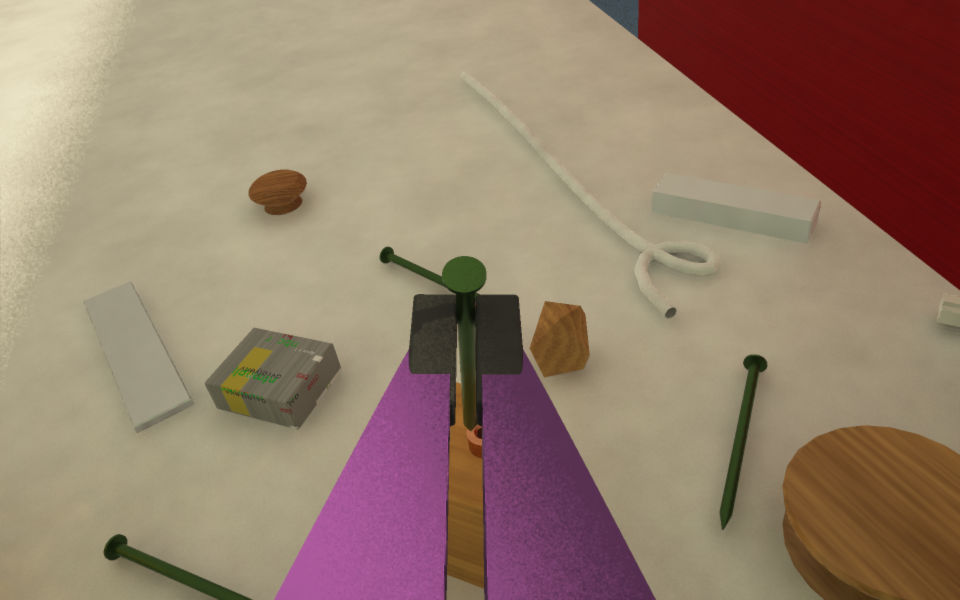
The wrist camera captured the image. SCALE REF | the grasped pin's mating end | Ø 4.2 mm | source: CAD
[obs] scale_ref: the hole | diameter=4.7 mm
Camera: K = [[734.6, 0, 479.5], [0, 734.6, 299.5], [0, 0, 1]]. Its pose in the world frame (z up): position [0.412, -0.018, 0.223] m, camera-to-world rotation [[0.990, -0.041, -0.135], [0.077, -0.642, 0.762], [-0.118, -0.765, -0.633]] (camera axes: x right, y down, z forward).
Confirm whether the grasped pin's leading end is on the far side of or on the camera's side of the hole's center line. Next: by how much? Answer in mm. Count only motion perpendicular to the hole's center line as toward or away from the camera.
1.3 mm to the camera's side
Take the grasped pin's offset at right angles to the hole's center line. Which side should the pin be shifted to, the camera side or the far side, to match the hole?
The far side, 1.3 mm.
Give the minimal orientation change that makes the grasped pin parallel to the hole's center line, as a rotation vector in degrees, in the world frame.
[-17, -8, 0]
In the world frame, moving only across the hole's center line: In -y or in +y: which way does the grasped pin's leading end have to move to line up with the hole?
+y
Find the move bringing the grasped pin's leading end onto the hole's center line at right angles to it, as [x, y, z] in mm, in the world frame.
[3.4, 2.2, 0.0]
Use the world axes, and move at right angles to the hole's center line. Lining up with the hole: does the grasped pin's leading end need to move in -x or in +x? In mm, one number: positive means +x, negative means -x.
3.4
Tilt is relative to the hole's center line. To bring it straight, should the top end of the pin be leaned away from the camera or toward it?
Lean it 18 degrees away from the camera.
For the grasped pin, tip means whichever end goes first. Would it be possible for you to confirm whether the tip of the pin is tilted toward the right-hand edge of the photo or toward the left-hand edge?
It is tilted toward the left-hand edge.
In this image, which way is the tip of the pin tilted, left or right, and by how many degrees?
Left, 4 degrees
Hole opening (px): (484, 431)
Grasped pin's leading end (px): (470, 430)
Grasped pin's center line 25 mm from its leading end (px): (469, 393)
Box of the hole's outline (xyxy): [476, 425, 491, 437]
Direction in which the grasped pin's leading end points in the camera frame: [0.01, 0.55, 0.84]
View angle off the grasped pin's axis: 23 degrees
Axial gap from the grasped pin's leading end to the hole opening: 3.0 mm
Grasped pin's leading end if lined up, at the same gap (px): (482, 424)
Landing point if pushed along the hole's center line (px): (472, 437)
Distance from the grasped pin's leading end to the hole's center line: 4.0 mm
